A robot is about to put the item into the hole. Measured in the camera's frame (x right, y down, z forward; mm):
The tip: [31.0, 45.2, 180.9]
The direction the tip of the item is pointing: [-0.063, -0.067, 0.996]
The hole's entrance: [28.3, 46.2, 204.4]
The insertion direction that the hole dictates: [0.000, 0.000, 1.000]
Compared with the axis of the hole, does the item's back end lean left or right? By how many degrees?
right, 3.6 degrees

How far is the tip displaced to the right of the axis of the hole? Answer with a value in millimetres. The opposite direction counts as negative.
2.6

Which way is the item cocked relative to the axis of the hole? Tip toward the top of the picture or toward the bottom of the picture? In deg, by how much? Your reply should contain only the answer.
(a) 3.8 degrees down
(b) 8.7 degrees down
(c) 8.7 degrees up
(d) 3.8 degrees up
d

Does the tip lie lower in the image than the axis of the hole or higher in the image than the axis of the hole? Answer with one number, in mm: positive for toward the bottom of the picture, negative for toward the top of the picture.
-1.1
